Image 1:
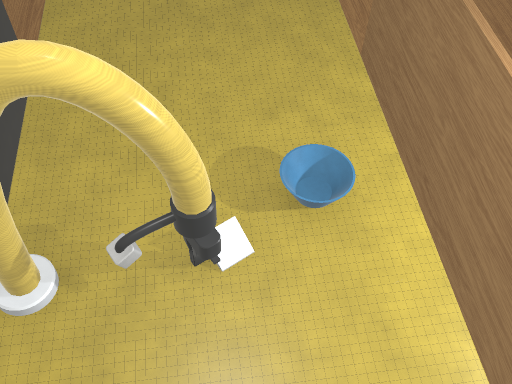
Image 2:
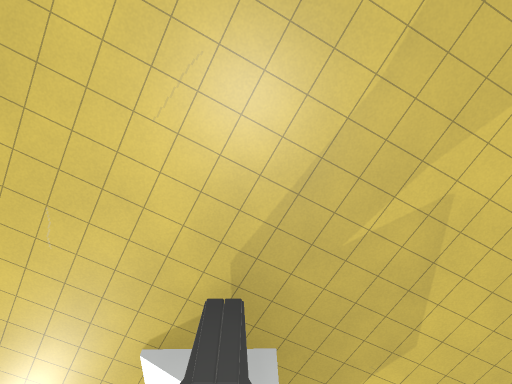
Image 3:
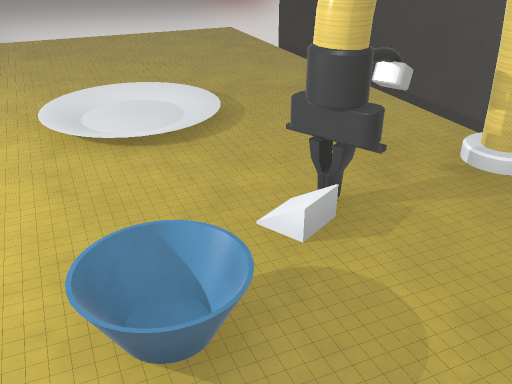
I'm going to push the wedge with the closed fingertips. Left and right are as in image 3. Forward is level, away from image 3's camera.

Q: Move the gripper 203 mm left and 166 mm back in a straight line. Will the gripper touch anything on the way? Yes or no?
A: Yes
